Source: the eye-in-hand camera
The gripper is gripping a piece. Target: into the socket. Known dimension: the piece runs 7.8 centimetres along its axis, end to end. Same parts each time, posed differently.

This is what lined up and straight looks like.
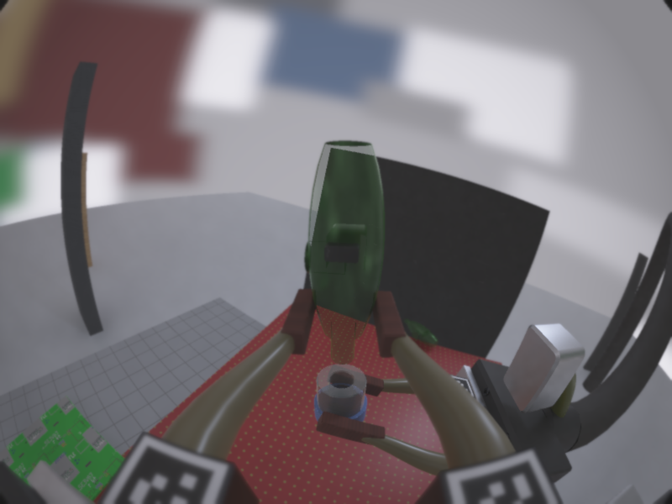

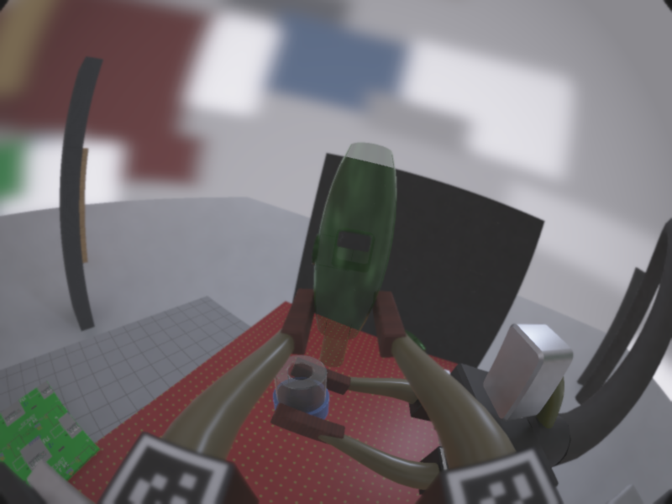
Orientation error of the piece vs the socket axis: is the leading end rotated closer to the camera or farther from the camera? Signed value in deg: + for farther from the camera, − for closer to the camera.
-6

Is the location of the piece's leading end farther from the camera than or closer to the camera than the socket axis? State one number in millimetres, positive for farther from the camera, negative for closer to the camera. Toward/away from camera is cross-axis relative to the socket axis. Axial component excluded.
-1.3

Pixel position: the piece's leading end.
(331, 361)

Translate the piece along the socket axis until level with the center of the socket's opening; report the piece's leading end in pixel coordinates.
(330, 373)

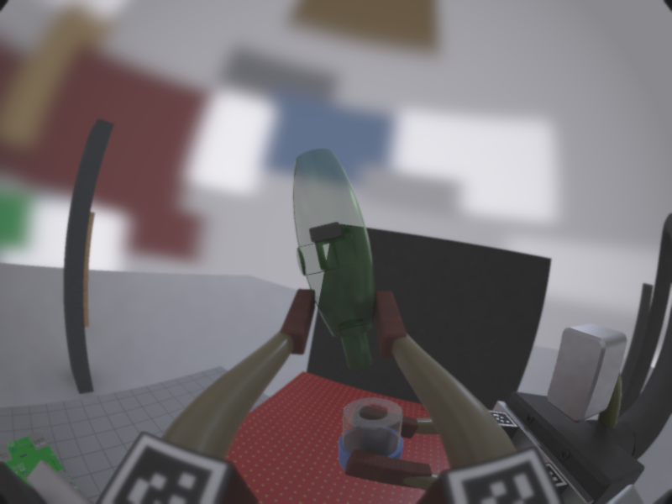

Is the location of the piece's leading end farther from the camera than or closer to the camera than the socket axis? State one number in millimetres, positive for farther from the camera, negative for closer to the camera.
8.6

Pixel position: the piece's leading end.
(360, 364)

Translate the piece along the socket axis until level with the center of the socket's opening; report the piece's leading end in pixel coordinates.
(359, 399)

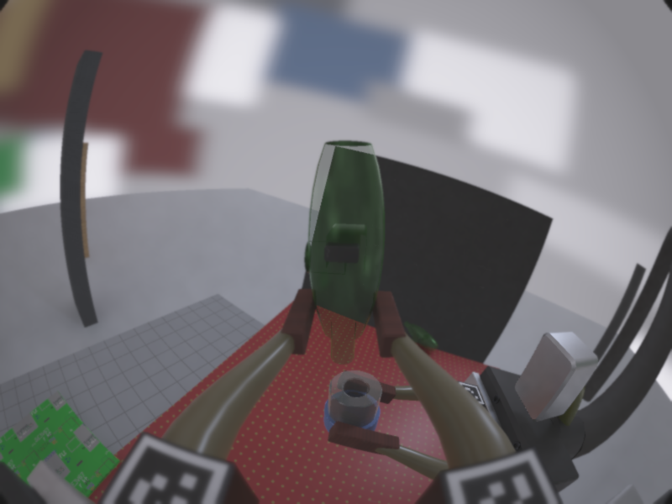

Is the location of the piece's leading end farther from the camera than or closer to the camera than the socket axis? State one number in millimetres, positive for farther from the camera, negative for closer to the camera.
6.0

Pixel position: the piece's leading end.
(342, 357)

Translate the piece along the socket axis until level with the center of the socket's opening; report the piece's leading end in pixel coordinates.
(340, 375)

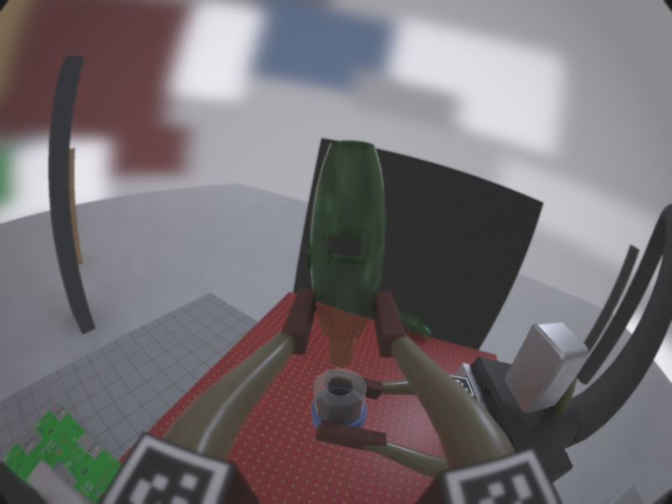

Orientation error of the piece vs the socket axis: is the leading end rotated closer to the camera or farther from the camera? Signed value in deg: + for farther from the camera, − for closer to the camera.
-7

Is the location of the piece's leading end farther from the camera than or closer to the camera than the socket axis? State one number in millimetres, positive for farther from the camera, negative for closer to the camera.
3.9

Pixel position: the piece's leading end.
(340, 360)

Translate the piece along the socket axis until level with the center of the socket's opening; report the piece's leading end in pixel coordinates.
(339, 378)

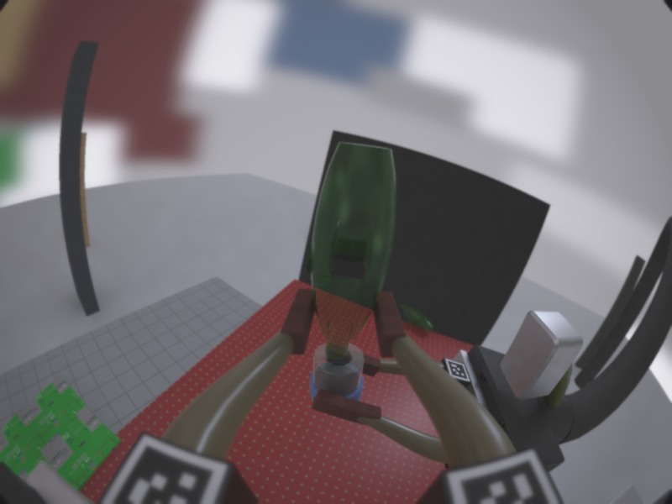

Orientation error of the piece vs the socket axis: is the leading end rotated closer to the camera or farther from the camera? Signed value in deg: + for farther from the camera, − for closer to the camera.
5

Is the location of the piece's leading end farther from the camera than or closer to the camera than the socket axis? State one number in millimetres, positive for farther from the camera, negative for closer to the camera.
-0.7

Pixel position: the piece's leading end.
(336, 352)

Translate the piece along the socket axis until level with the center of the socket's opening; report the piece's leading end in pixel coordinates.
(335, 357)

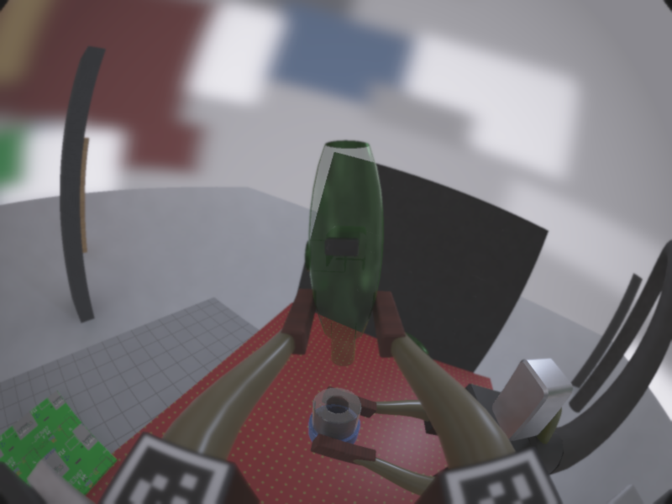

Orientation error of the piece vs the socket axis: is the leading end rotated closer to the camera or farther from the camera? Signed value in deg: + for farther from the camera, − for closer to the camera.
-4

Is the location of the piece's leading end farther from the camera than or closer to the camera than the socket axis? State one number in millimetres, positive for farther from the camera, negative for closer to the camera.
2.8

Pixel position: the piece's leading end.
(342, 359)

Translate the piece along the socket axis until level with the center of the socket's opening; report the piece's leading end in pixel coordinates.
(337, 399)

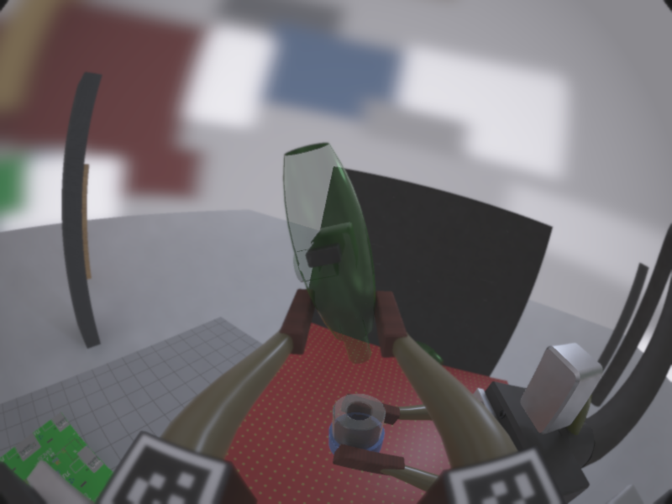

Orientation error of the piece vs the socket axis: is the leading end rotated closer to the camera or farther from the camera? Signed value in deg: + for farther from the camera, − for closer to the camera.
5

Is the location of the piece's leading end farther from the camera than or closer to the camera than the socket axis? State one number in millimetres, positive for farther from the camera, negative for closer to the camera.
11.0

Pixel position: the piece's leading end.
(360, 356)

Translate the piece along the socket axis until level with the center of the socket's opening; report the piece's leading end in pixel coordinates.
(357, 392)
